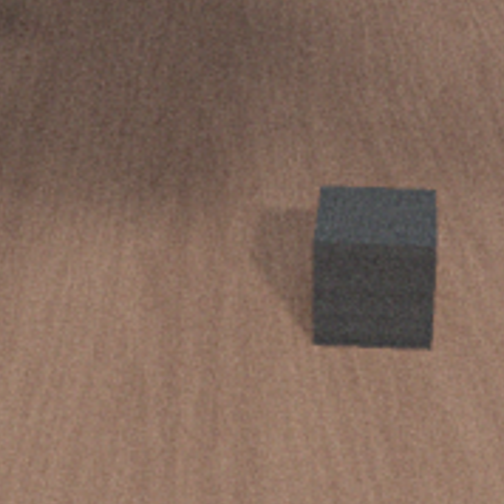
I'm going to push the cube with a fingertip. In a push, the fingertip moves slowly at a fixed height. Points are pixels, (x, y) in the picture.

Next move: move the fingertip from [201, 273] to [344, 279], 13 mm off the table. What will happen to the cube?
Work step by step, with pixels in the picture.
In the picture, it goes mostly right.
The center of mass is at [375, 266]. Projected to the push's height, it's at [375, 256].
The push's line passes below the center of mass.
Pushing right, below the center of mass, turns it counterclockwise.
Answer: It slides, and turns counterclockwise by about 50° (seen from above).
